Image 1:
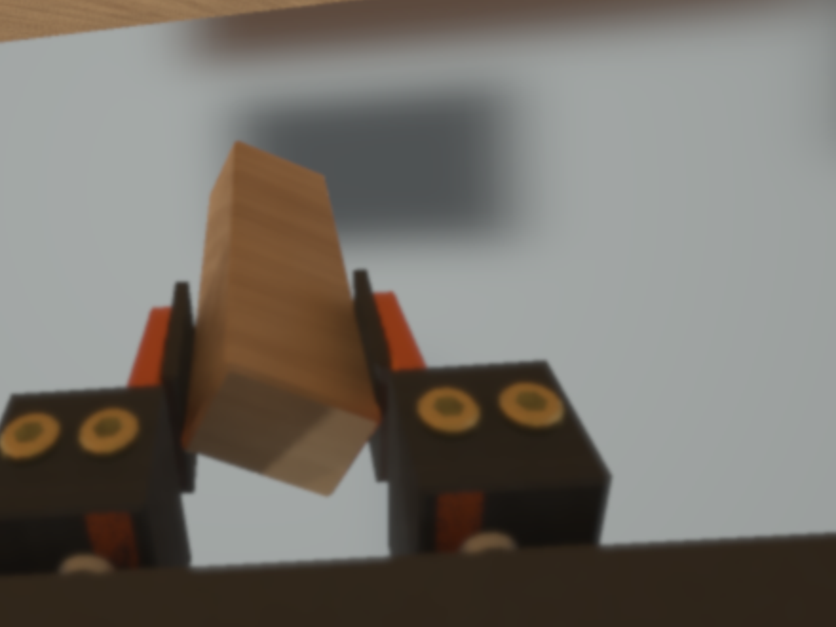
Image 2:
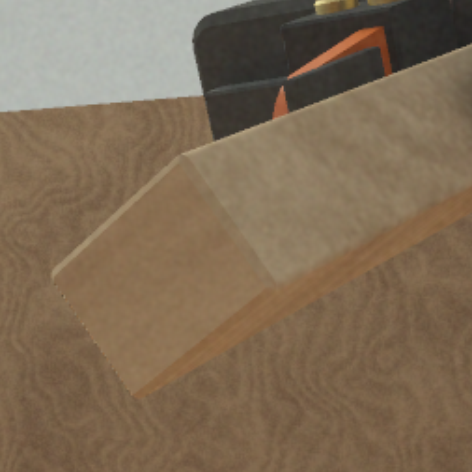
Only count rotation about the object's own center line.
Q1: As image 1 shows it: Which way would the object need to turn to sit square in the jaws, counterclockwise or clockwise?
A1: counterclockwise

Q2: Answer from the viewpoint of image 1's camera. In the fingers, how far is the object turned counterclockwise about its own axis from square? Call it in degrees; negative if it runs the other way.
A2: -28

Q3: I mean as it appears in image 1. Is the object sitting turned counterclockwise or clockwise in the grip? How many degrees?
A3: clockwise, 28 degrees
